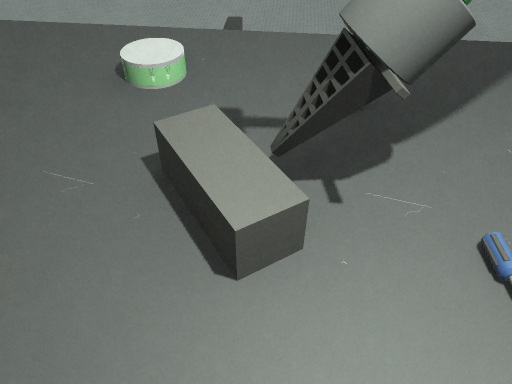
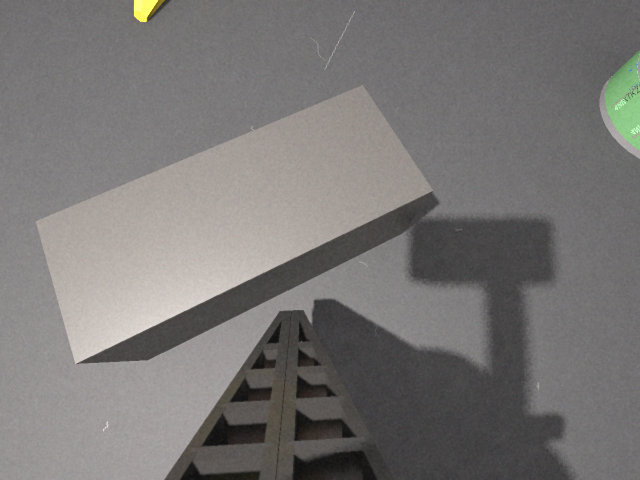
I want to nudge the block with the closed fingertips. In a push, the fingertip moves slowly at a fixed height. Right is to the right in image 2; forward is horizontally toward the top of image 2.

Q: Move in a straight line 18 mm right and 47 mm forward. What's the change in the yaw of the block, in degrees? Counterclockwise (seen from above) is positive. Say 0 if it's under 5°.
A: 12

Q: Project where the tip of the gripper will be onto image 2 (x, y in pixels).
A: [331, 218]

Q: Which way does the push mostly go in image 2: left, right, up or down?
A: up

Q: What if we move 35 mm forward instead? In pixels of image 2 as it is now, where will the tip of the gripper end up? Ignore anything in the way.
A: [294, 242]

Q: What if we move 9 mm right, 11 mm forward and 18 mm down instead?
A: [314, 299]

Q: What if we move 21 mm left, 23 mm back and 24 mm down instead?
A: [250, 371]

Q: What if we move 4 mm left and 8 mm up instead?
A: [281, 317]
